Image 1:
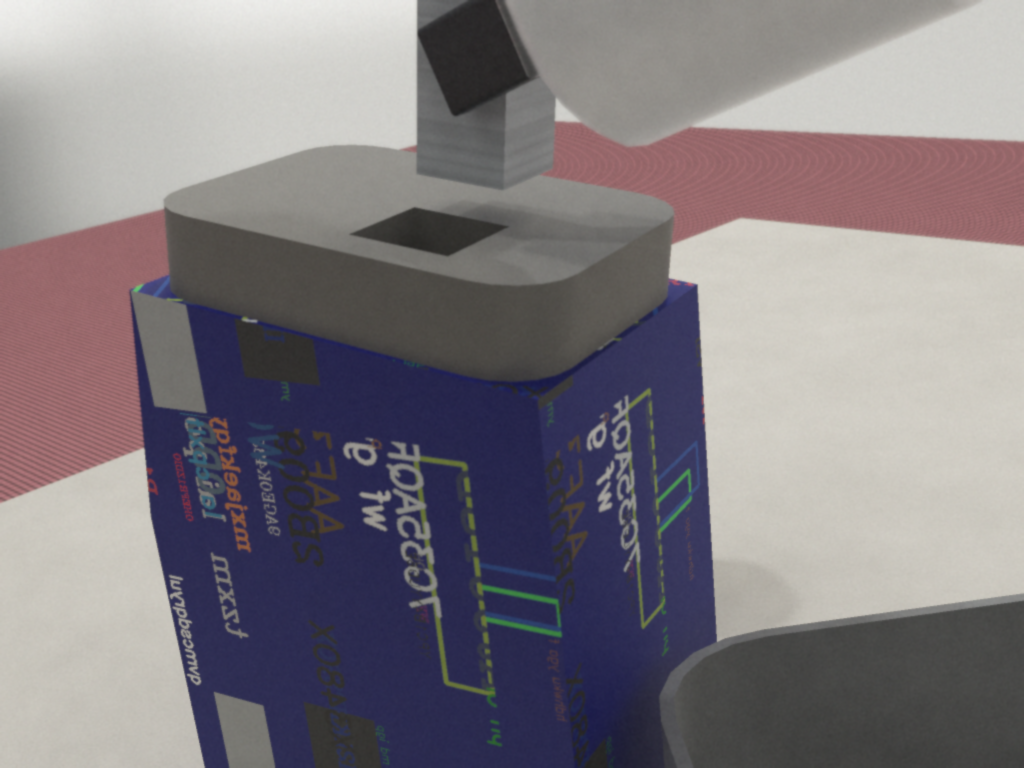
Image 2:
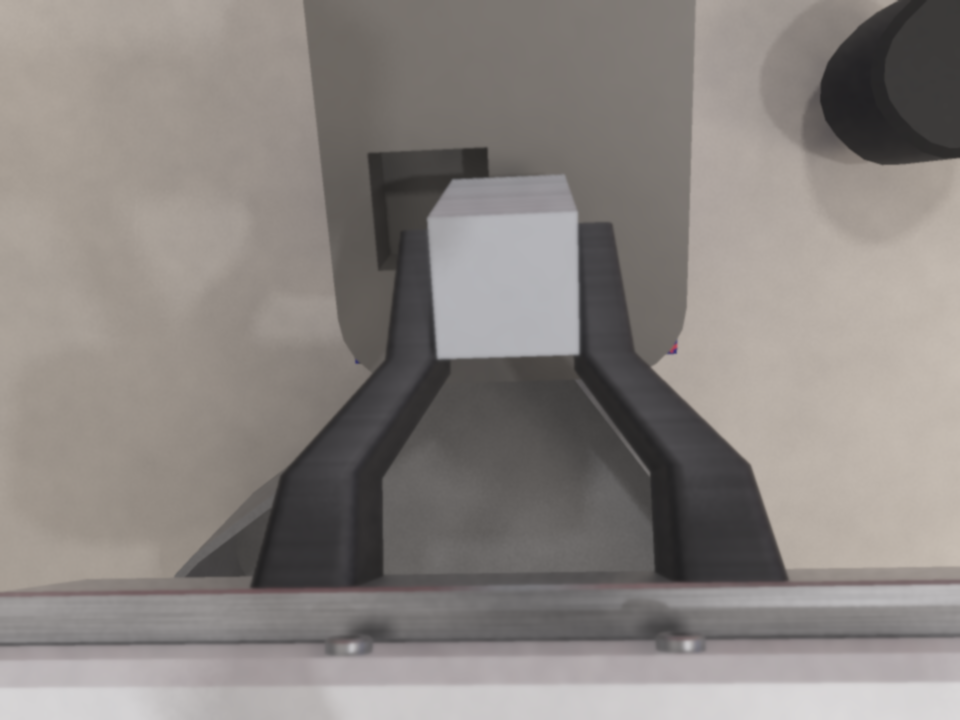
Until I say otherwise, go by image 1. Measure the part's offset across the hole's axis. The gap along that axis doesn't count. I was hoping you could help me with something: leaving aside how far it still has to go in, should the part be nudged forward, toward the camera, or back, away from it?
forward
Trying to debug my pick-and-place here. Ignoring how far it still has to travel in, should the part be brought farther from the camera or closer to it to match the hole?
Closer
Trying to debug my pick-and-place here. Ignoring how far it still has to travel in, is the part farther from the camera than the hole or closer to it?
Farther
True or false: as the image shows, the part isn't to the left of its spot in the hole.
True
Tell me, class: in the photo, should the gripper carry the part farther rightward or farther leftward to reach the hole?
It should carry it farther leftward.
